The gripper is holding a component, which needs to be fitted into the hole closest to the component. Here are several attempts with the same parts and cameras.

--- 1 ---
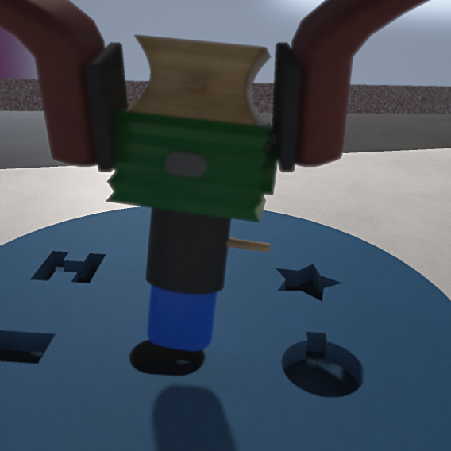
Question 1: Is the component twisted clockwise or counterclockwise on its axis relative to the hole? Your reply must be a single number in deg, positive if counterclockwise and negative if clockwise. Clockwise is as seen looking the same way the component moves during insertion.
-6

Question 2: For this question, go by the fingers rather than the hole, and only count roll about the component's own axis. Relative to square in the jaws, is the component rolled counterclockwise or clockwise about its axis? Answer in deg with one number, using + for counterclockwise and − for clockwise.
-8

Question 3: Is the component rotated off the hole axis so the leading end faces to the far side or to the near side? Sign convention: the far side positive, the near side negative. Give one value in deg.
-10

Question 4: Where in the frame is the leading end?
(179, 338)

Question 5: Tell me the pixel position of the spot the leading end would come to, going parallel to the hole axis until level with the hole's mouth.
(178, 362)

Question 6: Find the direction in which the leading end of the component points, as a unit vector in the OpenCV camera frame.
[-0.11, 0.98, 0.15]

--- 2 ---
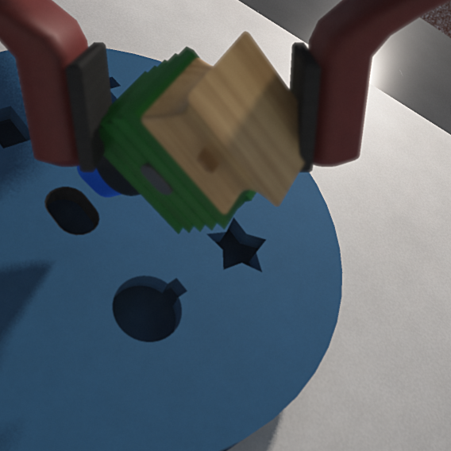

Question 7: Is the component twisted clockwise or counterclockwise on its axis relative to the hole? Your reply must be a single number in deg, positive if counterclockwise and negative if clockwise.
23

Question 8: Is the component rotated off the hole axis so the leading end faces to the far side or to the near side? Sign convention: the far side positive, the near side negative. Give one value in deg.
25

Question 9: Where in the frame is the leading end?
(98, 173)

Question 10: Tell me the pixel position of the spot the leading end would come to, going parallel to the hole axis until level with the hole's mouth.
(89, 204)

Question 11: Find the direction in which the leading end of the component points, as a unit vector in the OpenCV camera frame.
[-0.64, 0.16, 0.75]

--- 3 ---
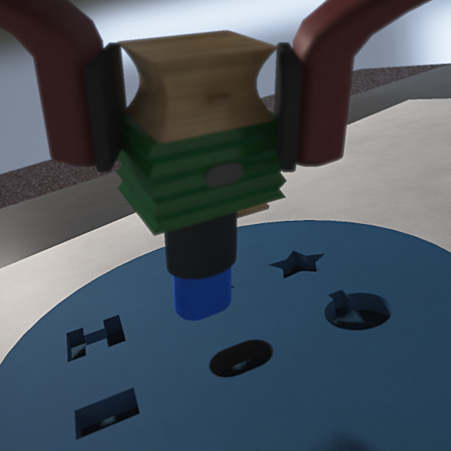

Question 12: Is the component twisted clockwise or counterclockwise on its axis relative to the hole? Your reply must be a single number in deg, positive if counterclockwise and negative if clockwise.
9

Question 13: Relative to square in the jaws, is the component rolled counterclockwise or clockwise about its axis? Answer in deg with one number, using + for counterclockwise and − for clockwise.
29

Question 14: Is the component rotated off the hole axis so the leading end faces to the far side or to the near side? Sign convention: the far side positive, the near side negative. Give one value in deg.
12

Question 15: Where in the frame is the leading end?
(203, 304)

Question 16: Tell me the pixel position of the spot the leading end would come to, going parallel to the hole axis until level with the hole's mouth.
(218, 367)

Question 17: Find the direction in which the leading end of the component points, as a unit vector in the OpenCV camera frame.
[0.00, 0.90, 0.44]

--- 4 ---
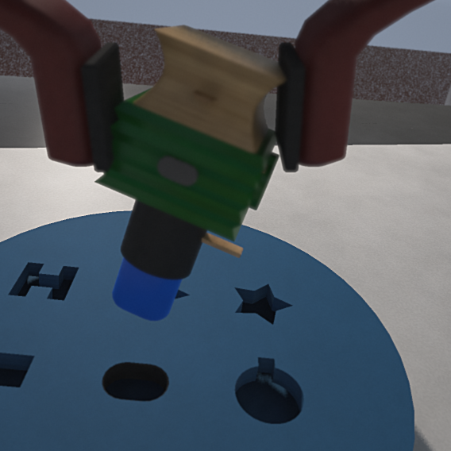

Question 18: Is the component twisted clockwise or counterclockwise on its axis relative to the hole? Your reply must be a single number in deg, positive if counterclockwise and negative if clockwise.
-13

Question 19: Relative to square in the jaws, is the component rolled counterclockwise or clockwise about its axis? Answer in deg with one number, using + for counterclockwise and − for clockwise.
-12

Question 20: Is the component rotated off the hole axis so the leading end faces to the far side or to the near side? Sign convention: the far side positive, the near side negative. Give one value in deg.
-1

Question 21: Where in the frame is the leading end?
(140, 303)

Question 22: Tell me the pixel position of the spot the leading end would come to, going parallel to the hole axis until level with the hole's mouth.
(135, 381)

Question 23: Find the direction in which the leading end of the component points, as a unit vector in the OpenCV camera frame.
[-0.34, 0.87, 0.37]

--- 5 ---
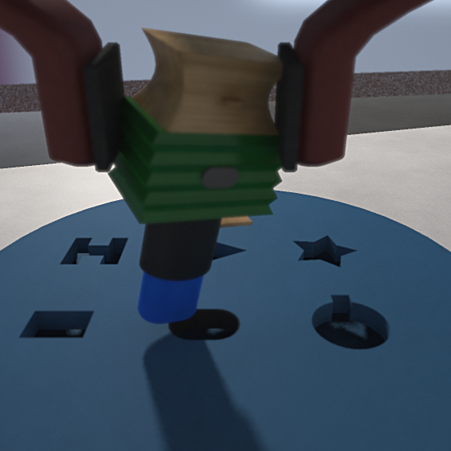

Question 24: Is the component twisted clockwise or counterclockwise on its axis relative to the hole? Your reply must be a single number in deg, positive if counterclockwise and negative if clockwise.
28

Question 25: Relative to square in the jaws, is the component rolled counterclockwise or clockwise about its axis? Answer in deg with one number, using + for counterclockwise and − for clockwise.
28

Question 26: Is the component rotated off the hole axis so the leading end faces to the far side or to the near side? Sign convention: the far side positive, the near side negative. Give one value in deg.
4

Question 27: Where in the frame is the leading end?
(166, 309)

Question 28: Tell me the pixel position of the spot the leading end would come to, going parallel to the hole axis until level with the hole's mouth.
(167, 322)

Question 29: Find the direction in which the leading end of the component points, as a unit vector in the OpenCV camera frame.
[-0.20, 0.91, 0.37]
